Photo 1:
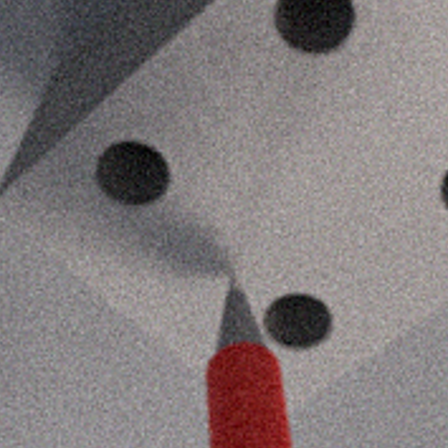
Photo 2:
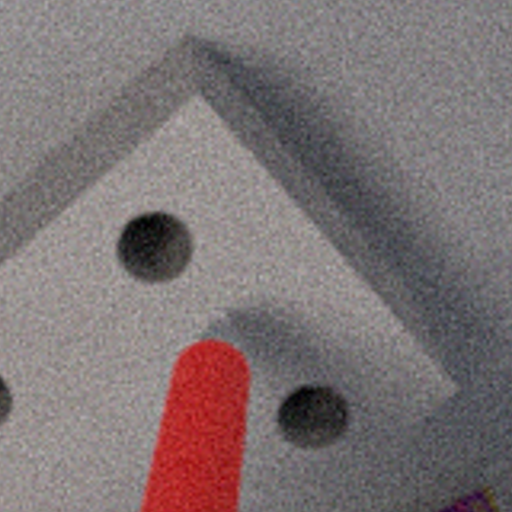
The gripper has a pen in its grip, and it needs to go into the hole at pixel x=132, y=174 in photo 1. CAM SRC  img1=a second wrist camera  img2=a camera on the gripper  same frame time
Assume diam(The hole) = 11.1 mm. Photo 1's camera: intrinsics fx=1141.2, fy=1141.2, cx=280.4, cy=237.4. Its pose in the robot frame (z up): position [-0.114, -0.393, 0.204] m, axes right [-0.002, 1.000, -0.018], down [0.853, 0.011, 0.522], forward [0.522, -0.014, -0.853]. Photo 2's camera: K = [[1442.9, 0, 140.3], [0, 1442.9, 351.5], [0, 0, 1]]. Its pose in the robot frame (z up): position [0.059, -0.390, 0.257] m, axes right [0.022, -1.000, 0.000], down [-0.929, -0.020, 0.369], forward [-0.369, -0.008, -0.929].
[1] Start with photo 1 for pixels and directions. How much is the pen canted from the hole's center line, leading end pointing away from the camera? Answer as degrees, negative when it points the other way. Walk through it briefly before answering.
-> Leading end at (233, 275)
30 mm back along its center line: (245, 396)
If it were straight, that would be at (221, 397)
The difference has a component of 4.3 px closer to the camera
At about 5.78 px/mm, that's 4.3 / 5.78 = 0.7 mm
Its back end leans asin(0.7 / 30) = 1° that way, so its leading end points farther from the camera
Final answer: 1

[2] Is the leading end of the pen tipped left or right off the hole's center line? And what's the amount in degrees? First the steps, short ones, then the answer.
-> Leading end at (233, 275)
30 mm back along its center line: (245, 396)
If it were straight, that would be at (221, 397)
The difference has a component of 23.2 px right
At about 7.37 px/mm, that's 23.2 / 7.37 = 3.1 mm
Its back end leans asin(3.1 / 30) = 6° that way, so its leading end points left
Final answer: 6° left

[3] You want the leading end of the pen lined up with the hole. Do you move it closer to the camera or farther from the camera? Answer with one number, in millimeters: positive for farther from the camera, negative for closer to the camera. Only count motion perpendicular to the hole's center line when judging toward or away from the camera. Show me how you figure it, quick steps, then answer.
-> Photo 1: leading end at (233, 275), hole at (132, 174)
Photo 2: leading end at (221, 312), hole at (313, 419)
Let g be the gap along the axis, d the offset away from photo 1's camera, and s the offset to the right in photo 1
s ≈ 18.0 mm
In photo 1 it looks 11.1 mm out along the axis: 0.49 g + 0.87 d - 0.09 s = 11.1
In photo 2 it looks -18.8 mm out along the axis: 0.43 g - 0.8 d - 0.43 s = -18.8
Solving: g = 0.7 mm, d = 14.2 mm
Final answer: -14.2

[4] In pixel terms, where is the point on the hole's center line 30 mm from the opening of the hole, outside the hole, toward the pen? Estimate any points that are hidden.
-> (101, 286)

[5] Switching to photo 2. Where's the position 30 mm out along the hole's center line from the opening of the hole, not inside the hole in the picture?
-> (337, 510)

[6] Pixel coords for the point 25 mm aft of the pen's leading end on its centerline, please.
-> (211, 377)

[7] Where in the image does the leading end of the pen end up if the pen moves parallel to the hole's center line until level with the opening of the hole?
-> (221, 311)

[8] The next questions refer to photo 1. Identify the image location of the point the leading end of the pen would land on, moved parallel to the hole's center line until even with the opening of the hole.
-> (233, 273)

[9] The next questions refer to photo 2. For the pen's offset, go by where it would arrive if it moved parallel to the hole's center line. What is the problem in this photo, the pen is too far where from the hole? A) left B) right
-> A

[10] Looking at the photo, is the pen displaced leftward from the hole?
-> Yes
